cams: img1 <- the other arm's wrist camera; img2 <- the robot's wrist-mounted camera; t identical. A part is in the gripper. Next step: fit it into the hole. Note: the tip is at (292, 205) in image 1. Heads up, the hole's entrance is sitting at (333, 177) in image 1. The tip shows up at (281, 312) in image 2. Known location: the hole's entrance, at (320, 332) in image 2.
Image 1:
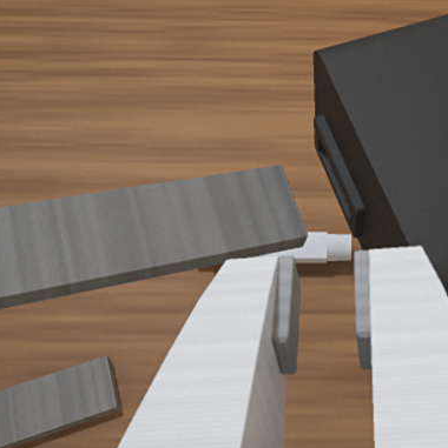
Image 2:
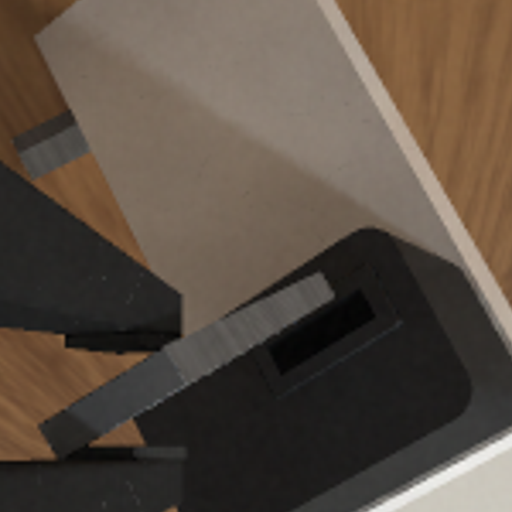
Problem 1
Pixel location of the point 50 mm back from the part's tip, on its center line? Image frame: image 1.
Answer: (87, 241)
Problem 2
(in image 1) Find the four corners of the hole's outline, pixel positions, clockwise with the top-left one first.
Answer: (318, 134), (349, 207), (349, 221), (318, 149)
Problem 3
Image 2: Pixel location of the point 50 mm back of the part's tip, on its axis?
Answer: (202, 355)
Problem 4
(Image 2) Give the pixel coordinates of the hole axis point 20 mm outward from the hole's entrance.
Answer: (282, 324)
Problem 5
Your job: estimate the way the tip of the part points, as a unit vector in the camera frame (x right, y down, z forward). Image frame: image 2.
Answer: [0.35, -0.23, 0.91]
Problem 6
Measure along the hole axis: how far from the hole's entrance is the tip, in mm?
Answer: 11.8 mm
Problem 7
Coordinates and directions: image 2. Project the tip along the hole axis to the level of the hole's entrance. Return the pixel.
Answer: (303, 317)
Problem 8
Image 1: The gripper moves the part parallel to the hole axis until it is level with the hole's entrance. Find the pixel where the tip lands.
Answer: (335, 191)
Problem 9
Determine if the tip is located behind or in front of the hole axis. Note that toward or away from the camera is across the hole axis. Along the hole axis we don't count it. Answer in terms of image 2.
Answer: Behind
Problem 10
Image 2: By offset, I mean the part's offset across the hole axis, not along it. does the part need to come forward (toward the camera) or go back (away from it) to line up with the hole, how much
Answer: forward, 4.3 mm
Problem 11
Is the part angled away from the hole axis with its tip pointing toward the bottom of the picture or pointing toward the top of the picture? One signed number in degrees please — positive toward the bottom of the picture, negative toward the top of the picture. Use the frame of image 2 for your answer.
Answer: -11
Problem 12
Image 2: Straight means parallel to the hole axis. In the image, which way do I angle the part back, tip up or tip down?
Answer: Tip down
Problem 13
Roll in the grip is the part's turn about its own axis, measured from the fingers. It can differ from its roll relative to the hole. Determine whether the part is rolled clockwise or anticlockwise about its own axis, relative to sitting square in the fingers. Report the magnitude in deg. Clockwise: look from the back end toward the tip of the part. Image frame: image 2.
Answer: Anticlockwise, 28°
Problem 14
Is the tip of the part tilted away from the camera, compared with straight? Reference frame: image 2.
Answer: Yes
